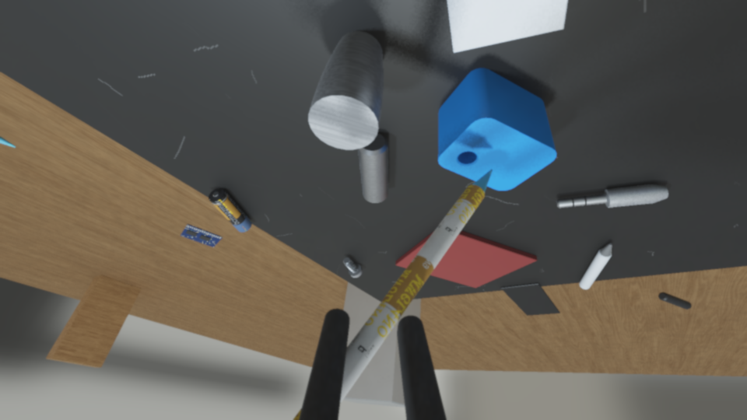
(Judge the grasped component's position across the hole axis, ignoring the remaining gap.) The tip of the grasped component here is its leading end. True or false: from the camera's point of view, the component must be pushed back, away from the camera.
True

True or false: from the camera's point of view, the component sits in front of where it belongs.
True

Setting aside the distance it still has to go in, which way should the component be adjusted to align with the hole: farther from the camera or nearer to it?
Farther

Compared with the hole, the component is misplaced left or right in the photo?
Right

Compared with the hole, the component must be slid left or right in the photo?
Left

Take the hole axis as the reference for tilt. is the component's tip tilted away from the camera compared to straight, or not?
yes

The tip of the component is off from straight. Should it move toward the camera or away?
toward

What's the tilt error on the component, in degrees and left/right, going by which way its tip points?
28° right

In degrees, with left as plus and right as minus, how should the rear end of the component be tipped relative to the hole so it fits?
-28°

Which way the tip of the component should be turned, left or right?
It should be turned to the left.
